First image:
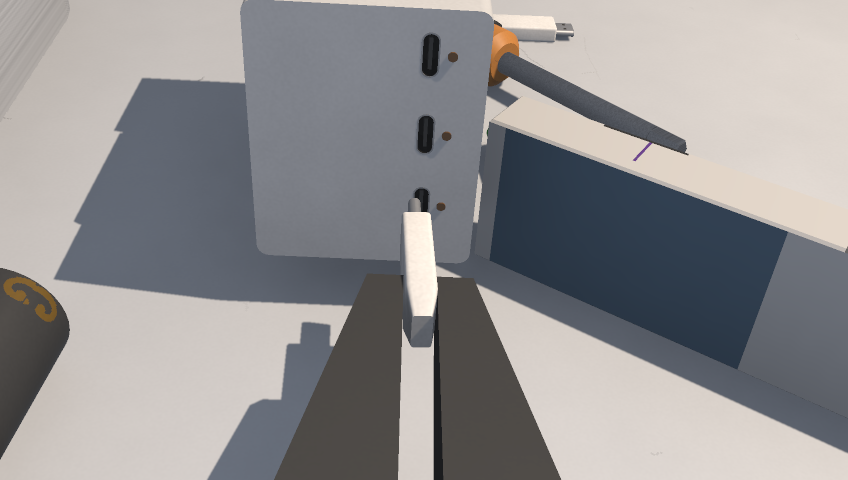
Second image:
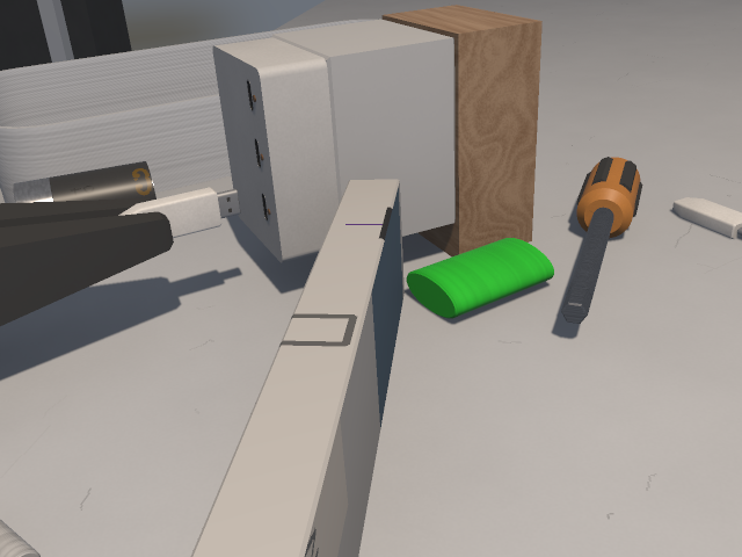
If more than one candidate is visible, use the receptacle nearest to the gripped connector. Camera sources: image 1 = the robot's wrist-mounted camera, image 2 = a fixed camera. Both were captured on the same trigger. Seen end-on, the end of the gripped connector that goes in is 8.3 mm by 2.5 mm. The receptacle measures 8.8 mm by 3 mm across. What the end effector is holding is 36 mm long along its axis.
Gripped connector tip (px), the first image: (413,213)
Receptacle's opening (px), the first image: (420,205)
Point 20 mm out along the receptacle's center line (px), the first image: (420,263)
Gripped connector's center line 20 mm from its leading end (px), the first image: (417,274)
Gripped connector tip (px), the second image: (238,201)
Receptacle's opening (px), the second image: (264,207)
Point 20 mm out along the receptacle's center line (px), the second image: (202,221)
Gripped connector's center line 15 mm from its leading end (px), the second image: (191,212)
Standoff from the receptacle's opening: 7.8 mm
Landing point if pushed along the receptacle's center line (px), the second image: (261,196)
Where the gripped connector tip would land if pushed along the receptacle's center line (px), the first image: (413,192)

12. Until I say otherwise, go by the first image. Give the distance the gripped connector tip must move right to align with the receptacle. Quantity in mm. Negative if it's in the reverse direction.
1.5

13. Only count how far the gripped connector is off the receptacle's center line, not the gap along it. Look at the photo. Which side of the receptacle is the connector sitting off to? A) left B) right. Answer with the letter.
A

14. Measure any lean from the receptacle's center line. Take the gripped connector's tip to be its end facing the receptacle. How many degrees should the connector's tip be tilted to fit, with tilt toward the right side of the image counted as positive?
3°

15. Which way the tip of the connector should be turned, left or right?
It should be turned to the right.

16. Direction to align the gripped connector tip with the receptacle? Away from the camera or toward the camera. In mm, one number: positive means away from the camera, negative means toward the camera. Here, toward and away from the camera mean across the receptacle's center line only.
3.3

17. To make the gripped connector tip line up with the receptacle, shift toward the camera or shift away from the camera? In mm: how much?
Away, 3.3 mm

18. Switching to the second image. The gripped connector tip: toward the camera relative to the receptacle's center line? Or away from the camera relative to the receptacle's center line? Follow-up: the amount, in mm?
Away, 0.4 mm

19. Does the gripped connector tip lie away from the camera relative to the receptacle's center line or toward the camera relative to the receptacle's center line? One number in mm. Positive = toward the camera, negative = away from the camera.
-0.4
